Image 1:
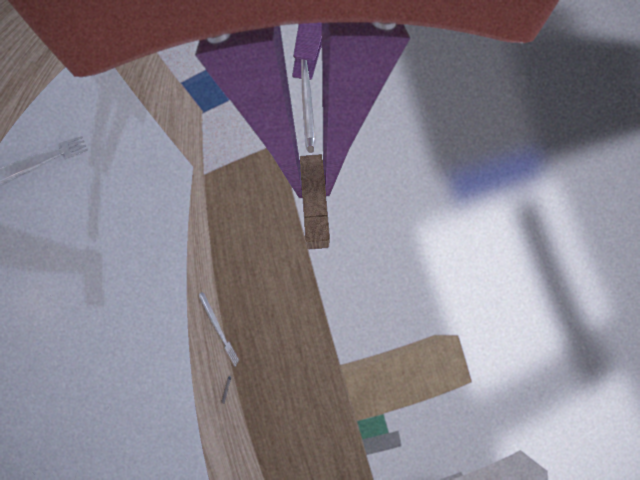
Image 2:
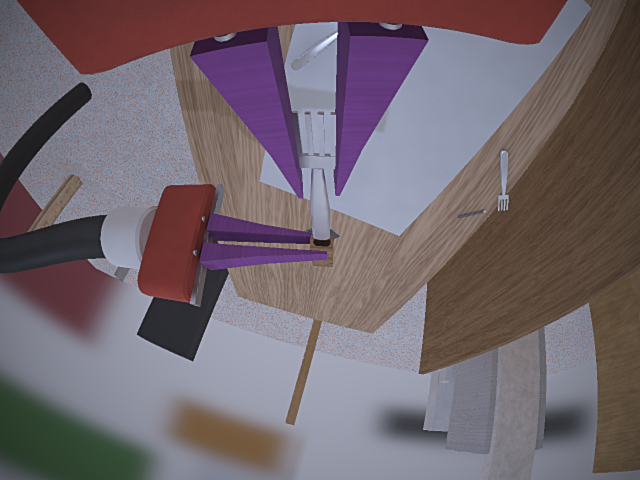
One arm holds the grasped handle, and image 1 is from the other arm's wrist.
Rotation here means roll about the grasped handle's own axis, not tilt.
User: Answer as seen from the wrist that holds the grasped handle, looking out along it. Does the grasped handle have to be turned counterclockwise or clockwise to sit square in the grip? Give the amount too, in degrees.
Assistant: counterclockwise, 7.4 degrees
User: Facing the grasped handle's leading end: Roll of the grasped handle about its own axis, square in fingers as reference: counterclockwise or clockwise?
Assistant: counterclockwise
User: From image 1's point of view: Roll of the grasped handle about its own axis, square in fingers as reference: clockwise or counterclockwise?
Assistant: counterclockwise
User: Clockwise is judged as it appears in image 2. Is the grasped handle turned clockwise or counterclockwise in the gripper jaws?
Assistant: clockwise
